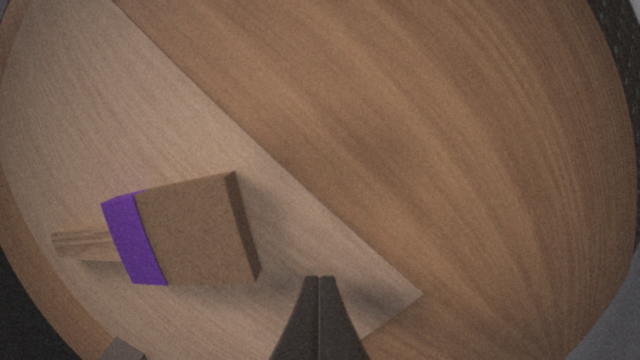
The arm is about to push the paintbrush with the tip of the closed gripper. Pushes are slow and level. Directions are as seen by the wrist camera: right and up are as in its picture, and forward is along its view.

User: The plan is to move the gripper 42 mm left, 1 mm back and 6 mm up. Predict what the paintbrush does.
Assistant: It slides along with almost no turn.
